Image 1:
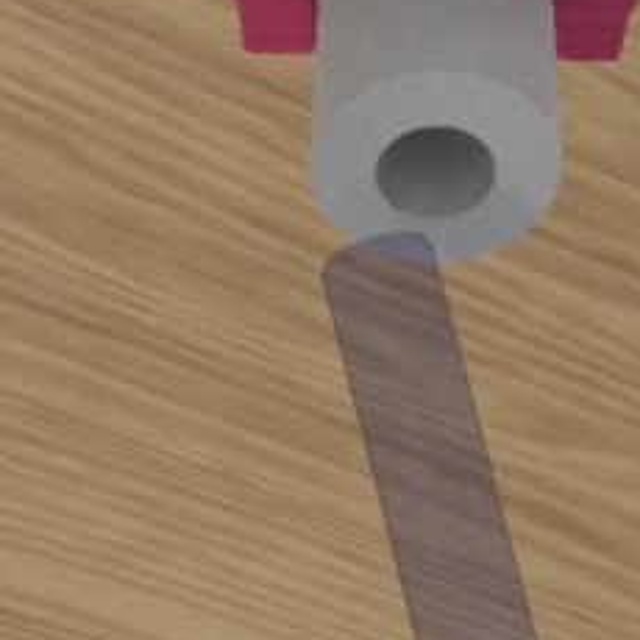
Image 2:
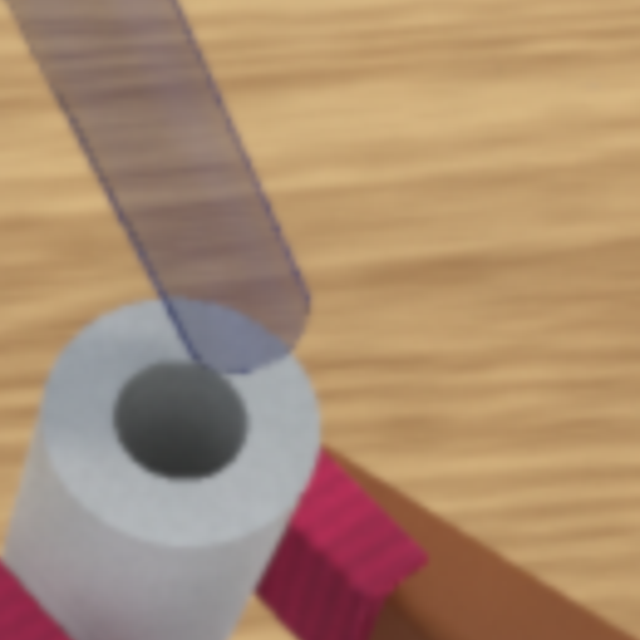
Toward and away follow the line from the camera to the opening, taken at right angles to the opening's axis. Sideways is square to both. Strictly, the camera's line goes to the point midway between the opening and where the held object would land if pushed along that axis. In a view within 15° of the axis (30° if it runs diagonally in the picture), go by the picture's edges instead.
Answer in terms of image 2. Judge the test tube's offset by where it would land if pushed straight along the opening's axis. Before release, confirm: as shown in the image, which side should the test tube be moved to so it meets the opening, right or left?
Left

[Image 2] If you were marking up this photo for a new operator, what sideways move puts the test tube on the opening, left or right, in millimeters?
Left, 2.3 mm

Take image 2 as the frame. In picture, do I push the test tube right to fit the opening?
No

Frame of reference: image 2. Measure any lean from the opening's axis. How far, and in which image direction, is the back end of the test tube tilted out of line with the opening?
29° to the left

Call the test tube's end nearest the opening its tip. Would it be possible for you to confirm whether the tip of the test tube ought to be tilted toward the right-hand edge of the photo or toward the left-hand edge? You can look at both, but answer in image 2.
It ought to be tilted toward the left-hand edge.

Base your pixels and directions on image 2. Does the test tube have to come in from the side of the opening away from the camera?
Yes
